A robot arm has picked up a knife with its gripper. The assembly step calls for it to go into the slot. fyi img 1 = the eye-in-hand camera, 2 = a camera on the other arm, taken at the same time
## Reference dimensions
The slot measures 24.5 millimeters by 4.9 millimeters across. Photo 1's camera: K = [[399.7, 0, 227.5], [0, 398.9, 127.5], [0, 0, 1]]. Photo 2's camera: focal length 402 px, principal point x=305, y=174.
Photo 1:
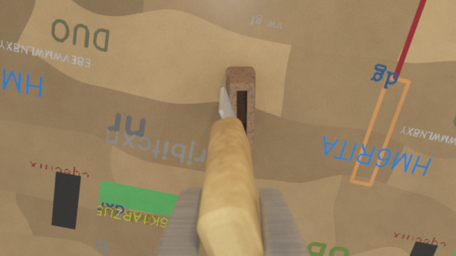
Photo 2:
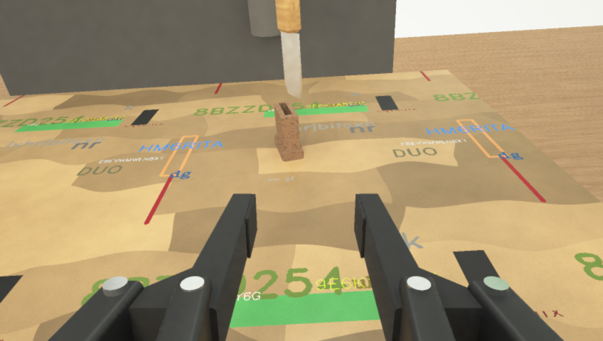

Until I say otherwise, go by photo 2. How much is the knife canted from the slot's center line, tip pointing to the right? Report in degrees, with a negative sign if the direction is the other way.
0
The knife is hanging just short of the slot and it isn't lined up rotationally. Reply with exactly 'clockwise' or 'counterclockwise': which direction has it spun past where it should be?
counterclockwise
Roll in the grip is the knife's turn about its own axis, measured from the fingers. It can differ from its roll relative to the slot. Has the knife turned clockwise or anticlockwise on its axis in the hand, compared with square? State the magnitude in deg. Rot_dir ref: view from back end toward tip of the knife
Anticlockwise, 19°
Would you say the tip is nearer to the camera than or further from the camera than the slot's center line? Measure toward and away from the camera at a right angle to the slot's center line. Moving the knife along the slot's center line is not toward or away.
Nearer
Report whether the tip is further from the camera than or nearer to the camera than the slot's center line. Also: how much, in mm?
Nearer, 7.5 mm
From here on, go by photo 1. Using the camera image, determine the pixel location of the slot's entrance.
x=241, y=115
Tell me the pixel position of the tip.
x=230, y=104
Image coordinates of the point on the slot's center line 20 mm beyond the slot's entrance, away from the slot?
x=243, y=129
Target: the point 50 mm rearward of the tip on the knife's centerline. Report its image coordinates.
x=230, y=145
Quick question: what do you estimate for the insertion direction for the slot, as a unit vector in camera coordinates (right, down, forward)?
[0.01, -0.33, 0.94]
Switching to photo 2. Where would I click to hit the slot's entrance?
x=285, y=108
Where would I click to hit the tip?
x=294, y=95
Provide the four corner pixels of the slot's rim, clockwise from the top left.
x=278, y=103, x=285, y=102, x=292, y=114, x=285, y=115
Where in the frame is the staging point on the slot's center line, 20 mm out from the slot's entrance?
x=282, y=81
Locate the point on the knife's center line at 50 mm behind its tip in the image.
x=288, y=18
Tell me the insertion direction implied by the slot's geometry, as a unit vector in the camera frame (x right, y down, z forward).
[0.06, 0.86, 0.50]
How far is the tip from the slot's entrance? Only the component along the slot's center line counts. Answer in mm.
11.4 mm
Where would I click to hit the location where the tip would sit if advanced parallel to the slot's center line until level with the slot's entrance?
x=295, y=111
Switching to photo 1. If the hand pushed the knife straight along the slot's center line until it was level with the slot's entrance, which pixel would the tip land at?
x=230, y=98
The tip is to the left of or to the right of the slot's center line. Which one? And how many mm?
Left, 5.0 mm
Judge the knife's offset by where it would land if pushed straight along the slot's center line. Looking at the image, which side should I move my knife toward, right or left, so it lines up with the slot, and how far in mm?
Right, 5.0 mm
